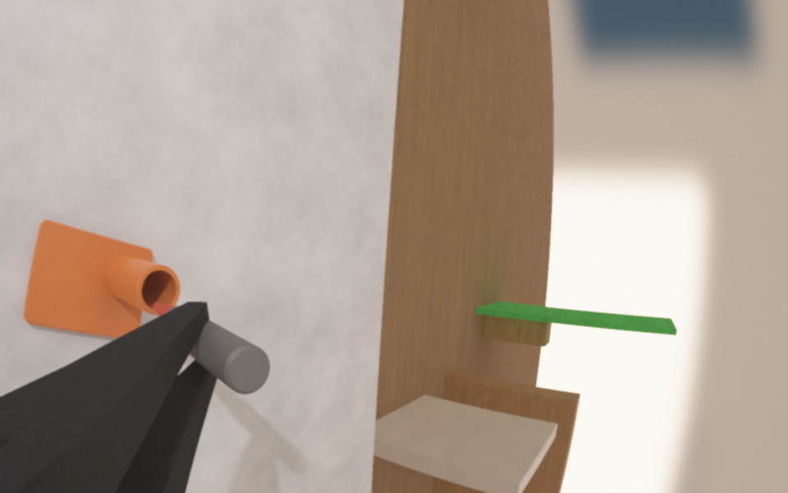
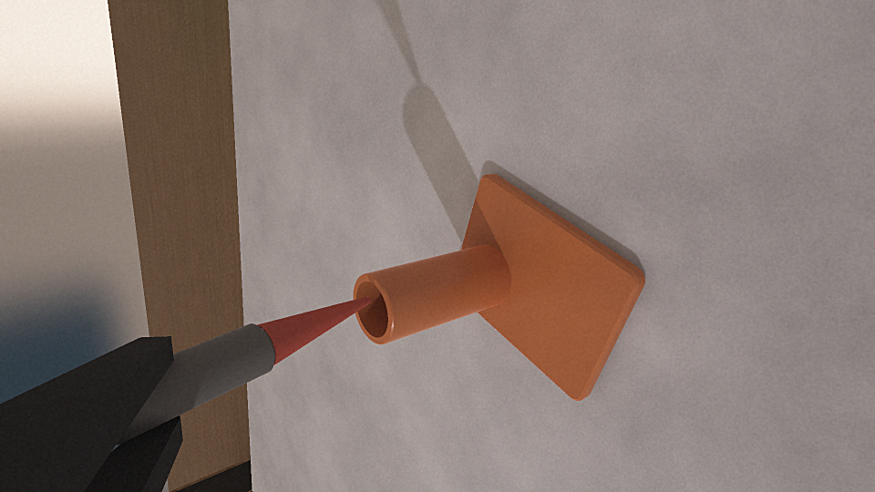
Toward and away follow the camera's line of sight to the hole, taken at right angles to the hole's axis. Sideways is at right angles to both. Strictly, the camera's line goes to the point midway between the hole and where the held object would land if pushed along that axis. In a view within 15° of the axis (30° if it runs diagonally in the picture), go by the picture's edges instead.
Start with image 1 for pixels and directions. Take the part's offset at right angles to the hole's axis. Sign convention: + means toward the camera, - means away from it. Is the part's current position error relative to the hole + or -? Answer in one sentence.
The error is +.
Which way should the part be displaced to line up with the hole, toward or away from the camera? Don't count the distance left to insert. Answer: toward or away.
away
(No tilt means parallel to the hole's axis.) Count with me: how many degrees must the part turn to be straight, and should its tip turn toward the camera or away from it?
11 degrees, toward the camera.
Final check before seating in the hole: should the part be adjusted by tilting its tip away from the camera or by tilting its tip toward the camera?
It should be adjusted by tilting its tip 11° toward the camera.
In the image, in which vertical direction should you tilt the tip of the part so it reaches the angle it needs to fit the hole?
Down
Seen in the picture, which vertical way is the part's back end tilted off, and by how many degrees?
Down, 4°
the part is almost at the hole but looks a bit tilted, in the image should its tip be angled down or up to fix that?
its tip should be angled down.
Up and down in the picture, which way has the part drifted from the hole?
Down
